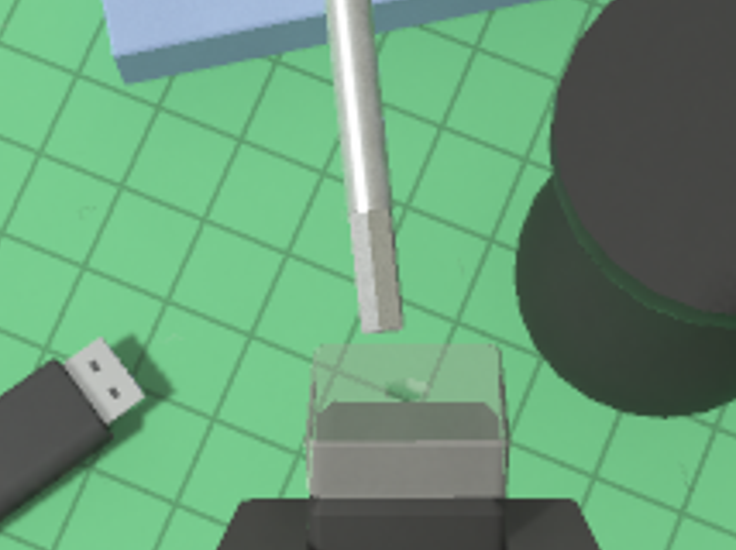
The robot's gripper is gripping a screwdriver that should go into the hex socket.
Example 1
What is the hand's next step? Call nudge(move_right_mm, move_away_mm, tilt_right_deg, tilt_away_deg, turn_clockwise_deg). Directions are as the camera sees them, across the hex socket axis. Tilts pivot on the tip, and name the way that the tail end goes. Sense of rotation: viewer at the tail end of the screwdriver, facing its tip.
nudge(2.0, 8.3, 6, -28, -7)
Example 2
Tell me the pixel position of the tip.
x=383, y=332
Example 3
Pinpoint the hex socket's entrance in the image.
x=407, y=389
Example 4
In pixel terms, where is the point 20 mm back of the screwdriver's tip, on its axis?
x=357, y=89
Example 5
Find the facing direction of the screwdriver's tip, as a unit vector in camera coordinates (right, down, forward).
[0.11, 0.99, 0.07]
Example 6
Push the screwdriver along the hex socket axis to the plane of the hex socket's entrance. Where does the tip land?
x=384, y=437
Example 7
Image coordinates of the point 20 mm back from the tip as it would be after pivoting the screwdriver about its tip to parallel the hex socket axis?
x=381, y=101
